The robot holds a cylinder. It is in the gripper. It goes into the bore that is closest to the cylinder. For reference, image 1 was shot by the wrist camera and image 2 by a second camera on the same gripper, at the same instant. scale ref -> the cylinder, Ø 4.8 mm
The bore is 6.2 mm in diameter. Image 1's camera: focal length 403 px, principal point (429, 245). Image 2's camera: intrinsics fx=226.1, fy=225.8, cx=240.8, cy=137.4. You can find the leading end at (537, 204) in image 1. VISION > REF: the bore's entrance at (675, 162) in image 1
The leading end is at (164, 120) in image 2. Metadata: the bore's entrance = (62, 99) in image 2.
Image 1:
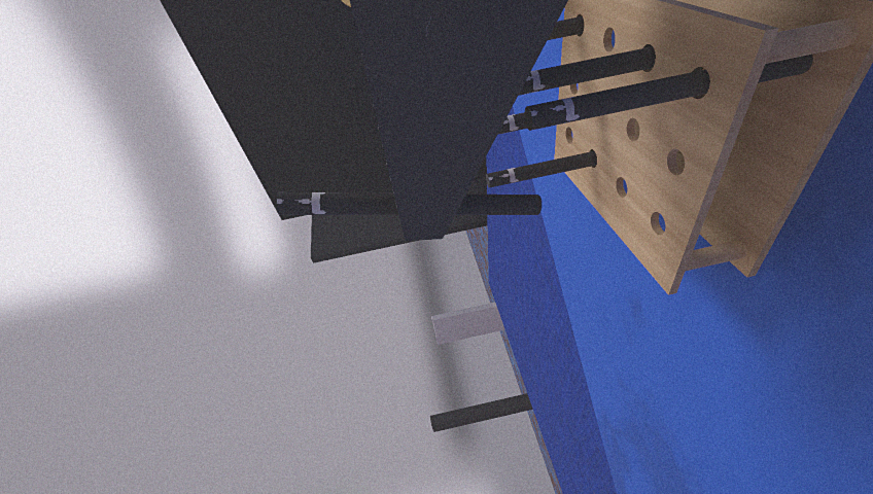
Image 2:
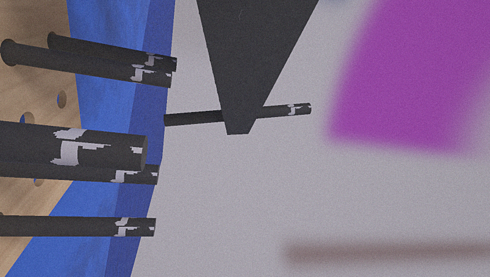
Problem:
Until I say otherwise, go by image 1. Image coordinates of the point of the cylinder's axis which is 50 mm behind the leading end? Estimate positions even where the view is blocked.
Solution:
(319, 203)

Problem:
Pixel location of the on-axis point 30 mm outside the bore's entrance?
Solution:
(551, 188)

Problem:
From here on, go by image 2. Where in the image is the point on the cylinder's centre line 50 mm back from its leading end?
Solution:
(289, 110)

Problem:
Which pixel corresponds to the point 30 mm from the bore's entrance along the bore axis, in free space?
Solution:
(155, 111)

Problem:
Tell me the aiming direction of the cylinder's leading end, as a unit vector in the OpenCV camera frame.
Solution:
[-0.99, 0.09, -0.12]

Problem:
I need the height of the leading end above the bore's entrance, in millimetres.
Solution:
33 mm

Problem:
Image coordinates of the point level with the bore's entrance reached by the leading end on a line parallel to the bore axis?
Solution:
(64, 108)

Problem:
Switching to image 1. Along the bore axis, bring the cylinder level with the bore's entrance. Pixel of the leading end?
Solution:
(673, 175)

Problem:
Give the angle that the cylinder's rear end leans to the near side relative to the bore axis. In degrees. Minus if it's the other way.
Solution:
8

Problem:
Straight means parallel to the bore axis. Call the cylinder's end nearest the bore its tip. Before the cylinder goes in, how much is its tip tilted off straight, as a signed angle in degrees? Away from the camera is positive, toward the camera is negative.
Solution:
+8°

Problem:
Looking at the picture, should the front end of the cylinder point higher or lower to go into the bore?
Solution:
higher

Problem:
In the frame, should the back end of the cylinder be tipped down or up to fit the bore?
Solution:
down

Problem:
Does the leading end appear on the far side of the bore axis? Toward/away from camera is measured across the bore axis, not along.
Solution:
Yes

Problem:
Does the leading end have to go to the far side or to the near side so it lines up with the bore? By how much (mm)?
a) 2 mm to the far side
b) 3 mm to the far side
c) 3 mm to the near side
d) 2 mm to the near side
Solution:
d

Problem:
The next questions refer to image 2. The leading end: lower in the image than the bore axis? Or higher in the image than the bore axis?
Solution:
Lower

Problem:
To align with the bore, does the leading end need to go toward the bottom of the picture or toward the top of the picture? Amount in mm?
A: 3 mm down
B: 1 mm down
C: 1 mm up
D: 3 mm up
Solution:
D
